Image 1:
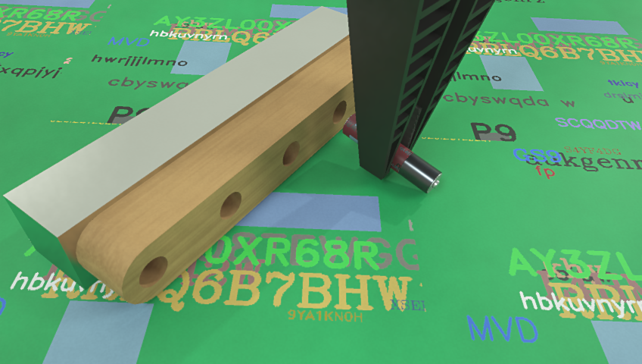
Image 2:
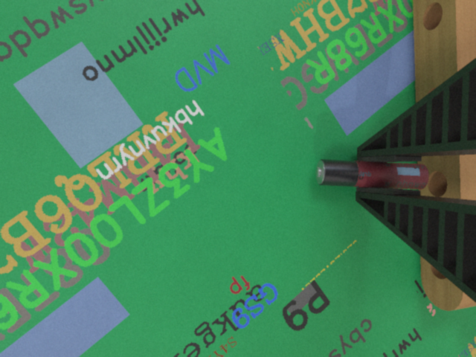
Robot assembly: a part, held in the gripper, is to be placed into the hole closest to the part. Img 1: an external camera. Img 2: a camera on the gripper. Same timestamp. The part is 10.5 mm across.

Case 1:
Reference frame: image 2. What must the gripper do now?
Tilt the part's rear end 6 degrees down in the image and 9 degrees towards the camera, pivoting on its tip. Shift the part 3 mm down in the image. Then push it straight in.
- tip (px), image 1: (349, 123)
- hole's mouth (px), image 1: (339, 112)
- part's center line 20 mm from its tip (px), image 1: (386, 149)
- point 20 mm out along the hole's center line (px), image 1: (379, 130)
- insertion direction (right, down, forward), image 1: [-0.82, -0.43, 0.38]
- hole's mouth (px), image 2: (437, 184)
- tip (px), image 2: (422, 176)
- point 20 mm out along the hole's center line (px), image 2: (397, 186)
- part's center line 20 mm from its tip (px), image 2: (376, 174)
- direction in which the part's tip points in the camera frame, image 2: [0.99, 0.04, 0.15]
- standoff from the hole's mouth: 7 mm
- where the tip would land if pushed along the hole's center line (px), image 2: (436, 175)
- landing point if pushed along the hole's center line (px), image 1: (335, 116)
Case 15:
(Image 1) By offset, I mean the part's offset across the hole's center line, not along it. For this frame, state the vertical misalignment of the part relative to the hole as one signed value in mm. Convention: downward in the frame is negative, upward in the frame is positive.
-2 mm
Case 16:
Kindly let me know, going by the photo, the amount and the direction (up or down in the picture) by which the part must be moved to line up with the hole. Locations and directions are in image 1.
Up, 2 mm
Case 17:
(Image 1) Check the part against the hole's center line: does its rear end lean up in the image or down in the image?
down
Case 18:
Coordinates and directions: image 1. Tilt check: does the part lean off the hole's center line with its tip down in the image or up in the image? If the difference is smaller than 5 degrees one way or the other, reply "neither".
up
